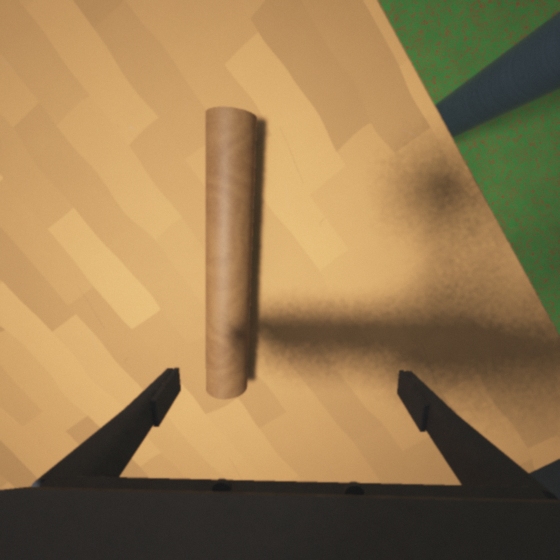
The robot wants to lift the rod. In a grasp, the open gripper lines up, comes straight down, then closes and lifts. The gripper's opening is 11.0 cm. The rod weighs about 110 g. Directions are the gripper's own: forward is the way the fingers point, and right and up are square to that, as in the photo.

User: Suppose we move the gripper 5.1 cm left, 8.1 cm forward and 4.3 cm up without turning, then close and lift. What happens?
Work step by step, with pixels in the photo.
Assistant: Open fingertips: [149, 267] and [294, 268]
Their height above the table: 1.9 cm
Way in: clear.
The fingers overlap it by 1.5 cm from their tips.
Width at the pads: 3.4 cm
Once gripped, the pads press on it about 10° from head-on.
Weight: about 110 g
Center of mass: [228, 265], 0.2 cm horizontally from the middle of where it's gripped
The pads can hold that.
Answer: It's held firmly, and lifts cleanly.
